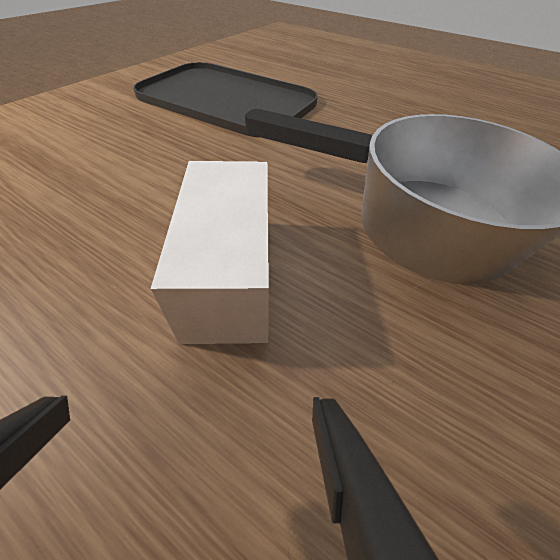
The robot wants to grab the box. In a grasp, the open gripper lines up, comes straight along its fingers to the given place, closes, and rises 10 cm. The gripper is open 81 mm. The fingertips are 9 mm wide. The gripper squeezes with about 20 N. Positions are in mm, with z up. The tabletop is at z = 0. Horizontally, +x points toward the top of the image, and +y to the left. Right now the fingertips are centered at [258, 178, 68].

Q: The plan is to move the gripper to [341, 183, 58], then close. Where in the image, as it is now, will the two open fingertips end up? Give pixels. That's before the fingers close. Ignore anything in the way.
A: [140, 250] and [291, 253]

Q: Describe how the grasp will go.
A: It's held firmly, and lifts cleanly.

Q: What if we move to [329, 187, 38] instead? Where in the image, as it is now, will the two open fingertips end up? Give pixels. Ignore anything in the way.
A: [138, 289] and [282, 291]

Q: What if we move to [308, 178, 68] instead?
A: [120, 287] and [304, 290]

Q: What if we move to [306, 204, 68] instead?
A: [57, 290] and [245, 293]

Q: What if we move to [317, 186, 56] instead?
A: [120, 288] and [285, 290]

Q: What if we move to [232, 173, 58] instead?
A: [67, 506] and [332, 505]

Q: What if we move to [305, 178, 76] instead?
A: [110, 281] and [307, 285]
